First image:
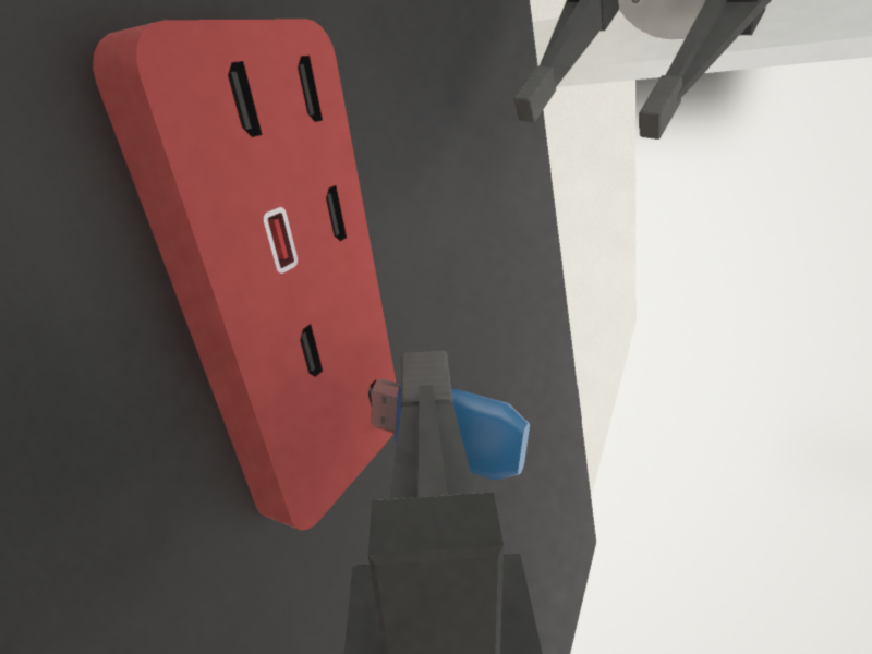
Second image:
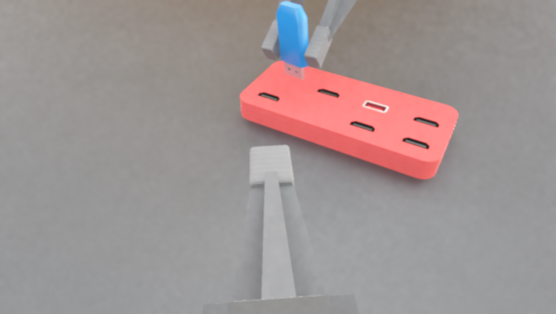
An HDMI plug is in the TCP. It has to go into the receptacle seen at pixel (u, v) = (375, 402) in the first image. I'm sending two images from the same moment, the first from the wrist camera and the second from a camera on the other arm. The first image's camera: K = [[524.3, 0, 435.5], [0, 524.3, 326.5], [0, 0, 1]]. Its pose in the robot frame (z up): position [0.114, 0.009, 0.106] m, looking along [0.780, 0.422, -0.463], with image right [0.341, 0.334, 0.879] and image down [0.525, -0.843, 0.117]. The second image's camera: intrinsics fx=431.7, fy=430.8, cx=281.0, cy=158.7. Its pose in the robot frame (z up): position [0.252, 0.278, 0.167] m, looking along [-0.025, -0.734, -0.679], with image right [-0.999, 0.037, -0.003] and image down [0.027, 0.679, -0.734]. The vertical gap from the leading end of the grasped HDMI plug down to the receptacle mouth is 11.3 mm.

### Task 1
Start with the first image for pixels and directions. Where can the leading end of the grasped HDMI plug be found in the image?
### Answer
(375, 403)
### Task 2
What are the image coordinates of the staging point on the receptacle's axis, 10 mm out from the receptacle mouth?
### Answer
(401, 408)
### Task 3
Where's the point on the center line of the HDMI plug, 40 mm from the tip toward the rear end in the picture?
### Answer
(508, 444)
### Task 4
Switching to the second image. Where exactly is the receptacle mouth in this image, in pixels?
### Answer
(269, 96)
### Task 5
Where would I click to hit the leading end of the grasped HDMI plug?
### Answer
(295, 75)
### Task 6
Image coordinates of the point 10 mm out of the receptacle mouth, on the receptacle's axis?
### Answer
(268, 82)
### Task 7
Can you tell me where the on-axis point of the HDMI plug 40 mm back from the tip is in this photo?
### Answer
(291, 11)
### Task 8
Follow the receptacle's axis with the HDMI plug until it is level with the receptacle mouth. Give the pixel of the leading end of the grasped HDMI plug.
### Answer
(295, 90)
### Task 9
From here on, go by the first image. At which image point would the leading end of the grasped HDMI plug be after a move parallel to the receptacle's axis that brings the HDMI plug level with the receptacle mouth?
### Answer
(343, 396)
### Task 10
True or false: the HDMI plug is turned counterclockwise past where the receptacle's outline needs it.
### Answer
False
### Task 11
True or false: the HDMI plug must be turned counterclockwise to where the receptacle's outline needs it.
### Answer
True
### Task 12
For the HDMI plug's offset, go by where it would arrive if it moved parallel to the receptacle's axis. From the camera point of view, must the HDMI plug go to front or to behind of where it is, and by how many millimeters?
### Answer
To behind, 18 mm
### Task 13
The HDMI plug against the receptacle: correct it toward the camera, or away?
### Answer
away
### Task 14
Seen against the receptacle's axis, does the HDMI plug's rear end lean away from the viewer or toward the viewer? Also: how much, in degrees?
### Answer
Away, 4 degrees
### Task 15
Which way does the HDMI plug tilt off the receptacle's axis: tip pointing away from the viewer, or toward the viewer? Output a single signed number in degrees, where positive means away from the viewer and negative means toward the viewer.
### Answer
-4
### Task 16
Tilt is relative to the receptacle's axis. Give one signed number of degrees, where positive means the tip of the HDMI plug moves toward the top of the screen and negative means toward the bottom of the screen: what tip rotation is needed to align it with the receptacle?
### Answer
-4
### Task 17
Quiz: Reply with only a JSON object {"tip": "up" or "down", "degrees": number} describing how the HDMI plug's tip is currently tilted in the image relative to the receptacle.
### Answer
{"tip": "up", "degrees": 4}
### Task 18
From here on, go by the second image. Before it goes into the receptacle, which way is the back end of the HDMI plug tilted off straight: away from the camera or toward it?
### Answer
The back end is tilted 2° away from the camera.
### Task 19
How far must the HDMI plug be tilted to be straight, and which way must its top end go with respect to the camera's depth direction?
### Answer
2 degrees, top end toward the camera
